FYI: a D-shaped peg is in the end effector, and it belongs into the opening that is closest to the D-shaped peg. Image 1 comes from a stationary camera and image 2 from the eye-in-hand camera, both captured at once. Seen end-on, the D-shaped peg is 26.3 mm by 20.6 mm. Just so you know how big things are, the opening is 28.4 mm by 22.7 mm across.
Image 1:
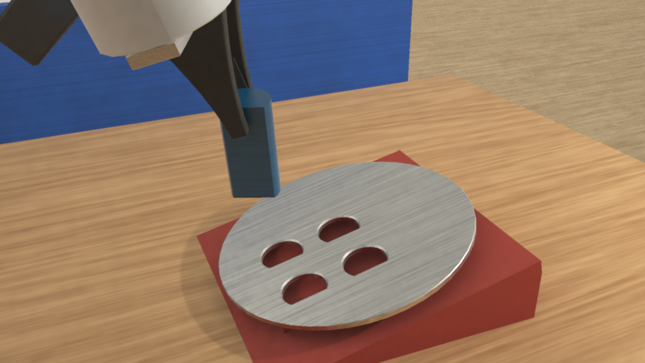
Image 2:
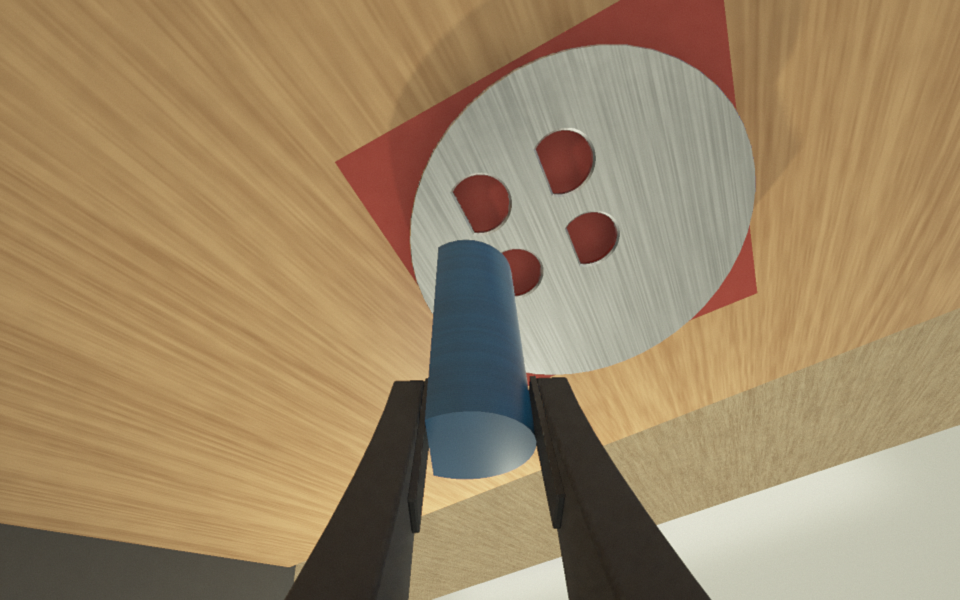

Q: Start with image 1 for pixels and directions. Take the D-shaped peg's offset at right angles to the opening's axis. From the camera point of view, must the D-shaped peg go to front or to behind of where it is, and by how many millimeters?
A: To behind, 8.1 mm
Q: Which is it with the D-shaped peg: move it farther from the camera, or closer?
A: Move it farther from the camera, 8.1 mm.
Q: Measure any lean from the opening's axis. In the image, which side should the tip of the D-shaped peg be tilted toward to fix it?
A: Right
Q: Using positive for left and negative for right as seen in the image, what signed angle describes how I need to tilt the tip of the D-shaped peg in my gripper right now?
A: -9°
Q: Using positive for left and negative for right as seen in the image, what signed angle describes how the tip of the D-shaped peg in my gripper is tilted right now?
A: 9°
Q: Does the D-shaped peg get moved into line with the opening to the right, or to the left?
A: right
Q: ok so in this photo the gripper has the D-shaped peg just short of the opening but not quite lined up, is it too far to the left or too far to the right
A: too far to the left
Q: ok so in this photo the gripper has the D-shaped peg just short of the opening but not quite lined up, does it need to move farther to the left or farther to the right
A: farther to the right
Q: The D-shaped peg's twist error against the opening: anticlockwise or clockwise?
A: The twist error is clockwise.
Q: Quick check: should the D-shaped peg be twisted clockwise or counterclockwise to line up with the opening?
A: counterclockwise
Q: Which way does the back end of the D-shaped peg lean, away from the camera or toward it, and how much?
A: Toward the camera, 5 degrees.
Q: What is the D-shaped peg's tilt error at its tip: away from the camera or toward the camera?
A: The tip is off by 5° away from the camera.
